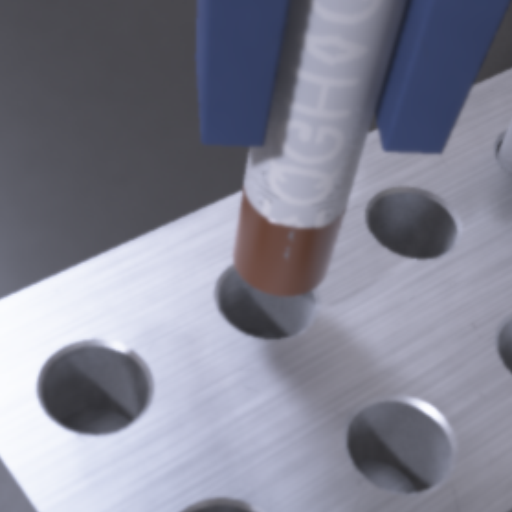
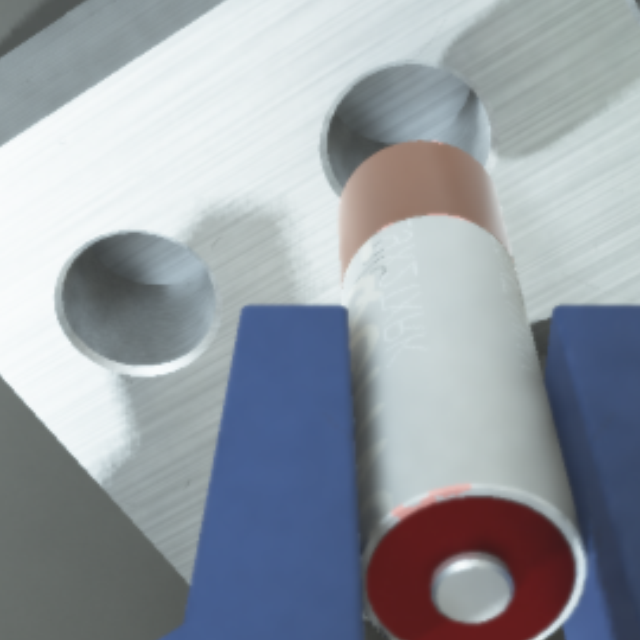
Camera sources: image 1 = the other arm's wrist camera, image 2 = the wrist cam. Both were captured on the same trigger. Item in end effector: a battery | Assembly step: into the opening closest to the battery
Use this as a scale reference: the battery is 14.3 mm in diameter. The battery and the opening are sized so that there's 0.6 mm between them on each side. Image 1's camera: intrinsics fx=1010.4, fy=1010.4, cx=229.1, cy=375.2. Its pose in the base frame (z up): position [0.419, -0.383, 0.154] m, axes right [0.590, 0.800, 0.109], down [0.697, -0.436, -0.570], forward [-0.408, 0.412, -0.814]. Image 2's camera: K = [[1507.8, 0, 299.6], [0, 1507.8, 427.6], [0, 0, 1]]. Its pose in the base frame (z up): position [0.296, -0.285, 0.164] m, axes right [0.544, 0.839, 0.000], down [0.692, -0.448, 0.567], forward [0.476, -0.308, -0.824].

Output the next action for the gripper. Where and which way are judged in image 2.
Move the battery 1.7 mm towards the camera. Then push it straight in.
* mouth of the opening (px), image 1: [267, 297]
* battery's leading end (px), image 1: [280, 260]
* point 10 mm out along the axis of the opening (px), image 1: [277, 254]
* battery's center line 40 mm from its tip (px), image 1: [332, 28]
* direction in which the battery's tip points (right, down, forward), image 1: [-0.11, 0.57, 0.81]
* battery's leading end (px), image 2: [418, 213]
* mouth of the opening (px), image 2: [409, 146]
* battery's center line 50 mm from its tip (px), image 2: [471, 581]
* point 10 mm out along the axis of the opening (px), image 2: [415, 192]
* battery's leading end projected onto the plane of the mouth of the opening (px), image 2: [411, 162]
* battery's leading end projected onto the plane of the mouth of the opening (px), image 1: [270, 305]
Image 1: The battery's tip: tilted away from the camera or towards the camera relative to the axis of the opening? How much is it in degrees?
0 degrees
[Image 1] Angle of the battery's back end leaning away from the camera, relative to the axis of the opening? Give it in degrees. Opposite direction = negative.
0
